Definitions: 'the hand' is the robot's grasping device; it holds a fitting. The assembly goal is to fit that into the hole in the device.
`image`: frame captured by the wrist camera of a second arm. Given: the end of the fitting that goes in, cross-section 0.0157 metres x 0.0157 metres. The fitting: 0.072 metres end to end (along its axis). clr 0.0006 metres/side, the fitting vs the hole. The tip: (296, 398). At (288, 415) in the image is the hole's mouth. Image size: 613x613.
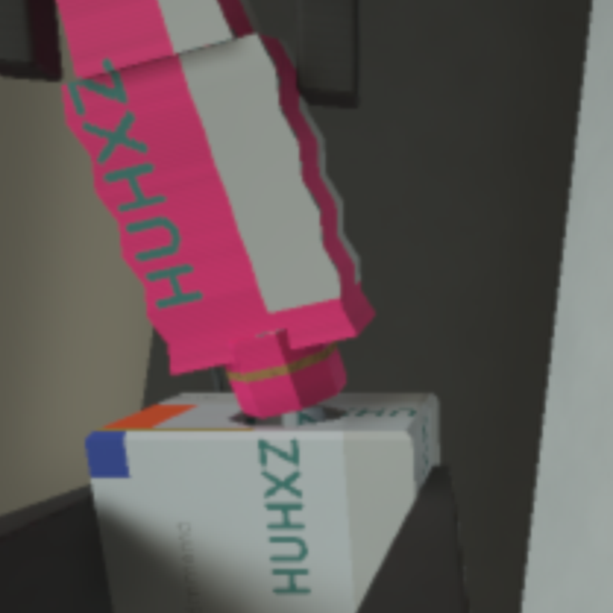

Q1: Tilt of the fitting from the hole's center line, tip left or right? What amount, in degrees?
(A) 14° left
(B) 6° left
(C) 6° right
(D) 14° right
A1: D

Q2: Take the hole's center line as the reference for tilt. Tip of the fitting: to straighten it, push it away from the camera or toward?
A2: Toward

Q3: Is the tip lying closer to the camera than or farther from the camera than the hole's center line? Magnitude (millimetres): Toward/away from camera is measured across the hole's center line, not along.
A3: Unclear from this view: somewhere between 4.0 mm closer and 7.0 mm farther. A closer look or another angle would help.

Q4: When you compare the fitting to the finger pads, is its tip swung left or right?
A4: right

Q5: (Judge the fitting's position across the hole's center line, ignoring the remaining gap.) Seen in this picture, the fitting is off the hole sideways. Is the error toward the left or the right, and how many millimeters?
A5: Toward the right, 1.4 mm

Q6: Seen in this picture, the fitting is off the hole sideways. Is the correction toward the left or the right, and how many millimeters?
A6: Toward the left, 1.4 mm
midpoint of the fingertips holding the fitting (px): (179, 86)
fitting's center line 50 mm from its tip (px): (170, 40)
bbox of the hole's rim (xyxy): [231, 405, 344, 425]
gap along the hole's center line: 3.0 mm
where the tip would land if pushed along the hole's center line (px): (298, 416)
